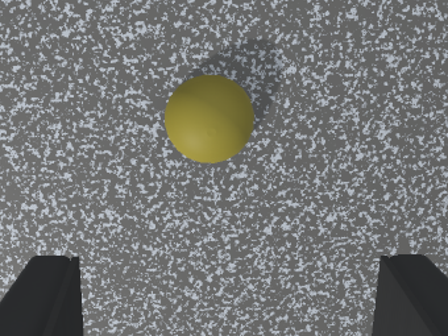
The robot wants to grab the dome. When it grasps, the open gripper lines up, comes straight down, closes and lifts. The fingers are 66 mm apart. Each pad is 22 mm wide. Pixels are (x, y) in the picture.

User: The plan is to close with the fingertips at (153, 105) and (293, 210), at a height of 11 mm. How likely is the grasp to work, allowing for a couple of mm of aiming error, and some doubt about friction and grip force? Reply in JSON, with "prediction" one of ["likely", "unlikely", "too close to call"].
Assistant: {"prediction": "too close to call"}
